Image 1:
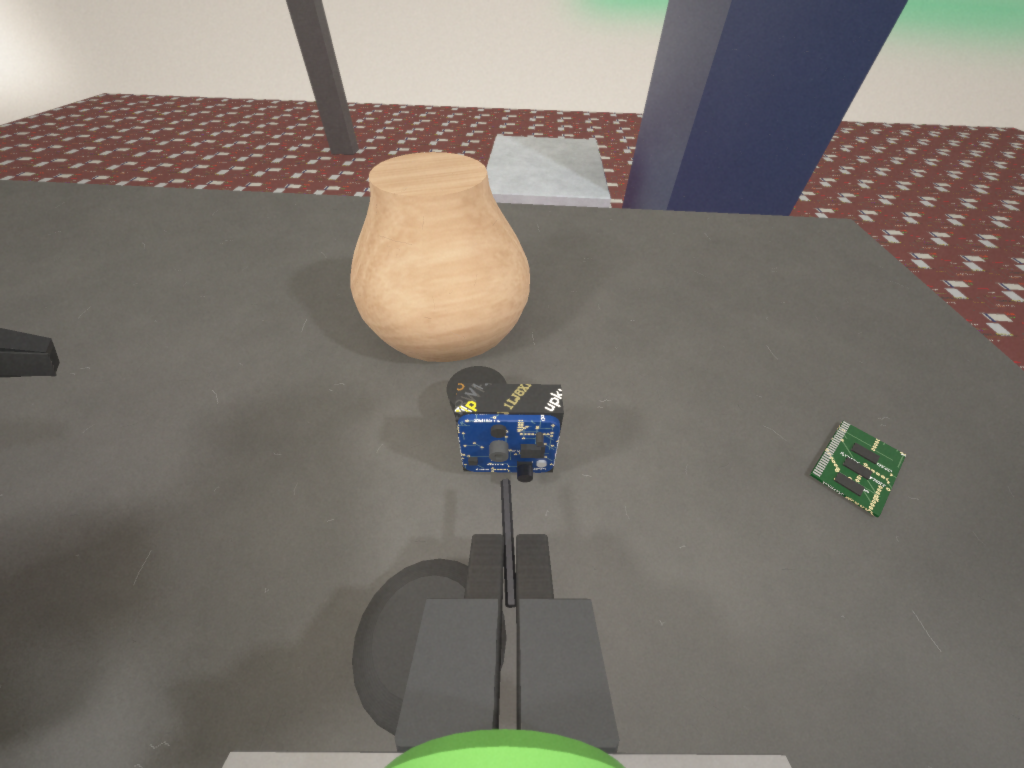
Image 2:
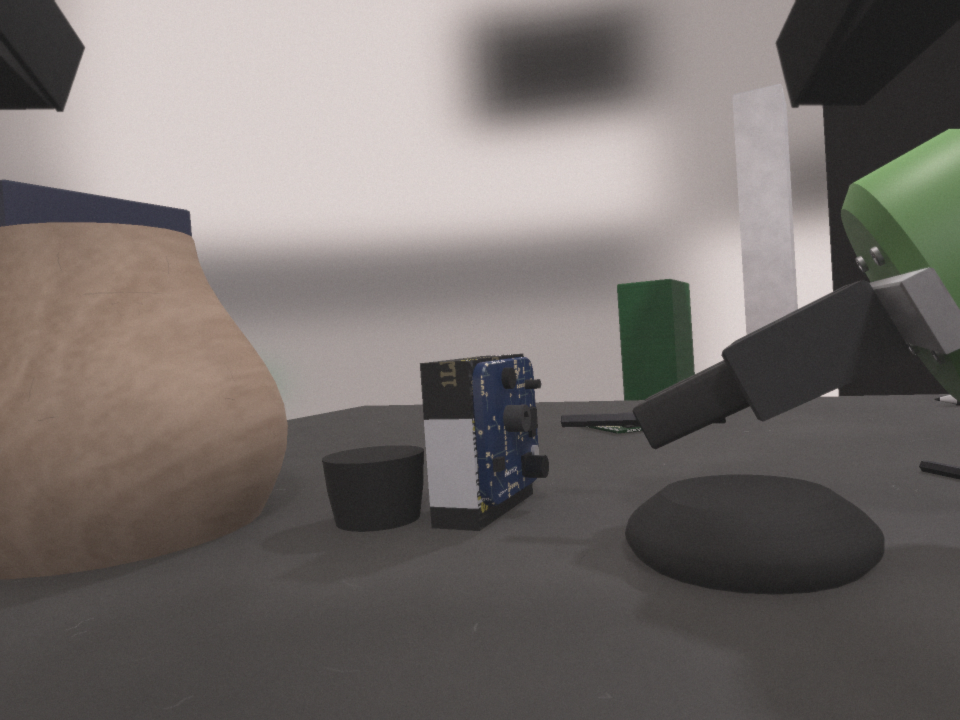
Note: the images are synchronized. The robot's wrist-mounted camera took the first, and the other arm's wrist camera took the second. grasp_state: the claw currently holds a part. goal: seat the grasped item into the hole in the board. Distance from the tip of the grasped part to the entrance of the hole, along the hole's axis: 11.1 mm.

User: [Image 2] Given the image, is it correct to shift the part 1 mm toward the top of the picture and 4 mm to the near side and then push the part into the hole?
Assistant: No. Swing the part's back end 3.3 degrees to the near side, pivoting on its tip. Then make that move, and slide it straight in.
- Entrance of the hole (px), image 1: (498, 457)
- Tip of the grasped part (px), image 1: (505, 480)
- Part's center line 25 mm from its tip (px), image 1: (508, 536)
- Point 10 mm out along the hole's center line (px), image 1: (498, 476)
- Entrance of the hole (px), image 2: (526, 418)
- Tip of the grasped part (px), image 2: (562, 420)
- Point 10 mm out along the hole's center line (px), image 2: (555, 417)
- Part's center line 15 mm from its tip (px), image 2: (608, 419)
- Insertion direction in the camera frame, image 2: [-0.91, 0.05, 0.42]
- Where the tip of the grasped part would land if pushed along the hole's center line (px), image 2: (530, 421)
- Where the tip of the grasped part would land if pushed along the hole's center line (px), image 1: (505, 458)
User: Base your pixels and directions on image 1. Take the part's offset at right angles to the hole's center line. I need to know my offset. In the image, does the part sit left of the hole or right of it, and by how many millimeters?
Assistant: Right of it, 3 mm
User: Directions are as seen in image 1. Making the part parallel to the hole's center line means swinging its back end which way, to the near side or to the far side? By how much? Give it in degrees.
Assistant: 0.4 degrees to the far side
